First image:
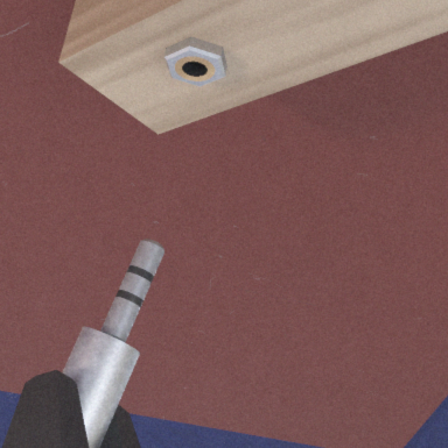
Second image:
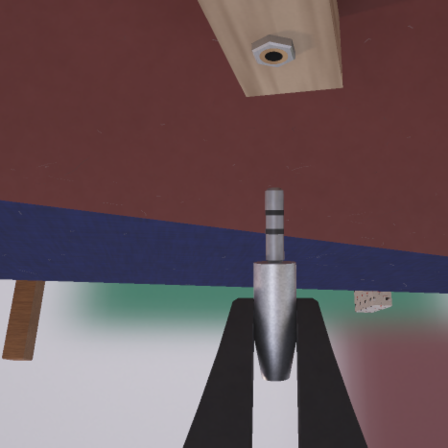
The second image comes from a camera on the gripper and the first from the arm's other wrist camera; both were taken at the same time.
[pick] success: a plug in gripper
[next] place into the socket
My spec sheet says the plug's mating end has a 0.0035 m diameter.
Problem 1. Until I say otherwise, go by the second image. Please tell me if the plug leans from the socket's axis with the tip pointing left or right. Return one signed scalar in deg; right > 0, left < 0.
0
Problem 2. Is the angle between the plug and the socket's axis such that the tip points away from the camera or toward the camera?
toward
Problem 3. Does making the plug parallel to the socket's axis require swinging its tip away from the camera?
yes
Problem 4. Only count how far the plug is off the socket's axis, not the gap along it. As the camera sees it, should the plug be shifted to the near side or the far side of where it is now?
the near side
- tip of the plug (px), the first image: (154,242)
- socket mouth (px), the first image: (194,68)
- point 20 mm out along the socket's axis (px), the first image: (174,185)
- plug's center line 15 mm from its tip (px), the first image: (108,347)
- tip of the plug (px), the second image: (274,188)
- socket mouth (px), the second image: (273,56)
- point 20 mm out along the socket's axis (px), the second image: (273,144)
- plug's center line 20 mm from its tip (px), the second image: (275,295)
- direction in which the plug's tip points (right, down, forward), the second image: [-0.01, -0.99, 0.11]
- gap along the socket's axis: 28 mm
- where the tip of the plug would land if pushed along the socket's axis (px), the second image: (274,60)
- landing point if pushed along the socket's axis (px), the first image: (185,72)
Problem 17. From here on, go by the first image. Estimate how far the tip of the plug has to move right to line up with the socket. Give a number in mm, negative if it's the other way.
1
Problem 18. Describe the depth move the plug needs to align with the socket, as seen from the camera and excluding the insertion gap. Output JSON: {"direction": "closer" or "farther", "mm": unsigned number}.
{"direction": "closer", "mm": 1}
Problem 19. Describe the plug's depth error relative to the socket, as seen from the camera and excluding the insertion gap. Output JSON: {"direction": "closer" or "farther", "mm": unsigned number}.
{"direction": "farther", "mm": 1}
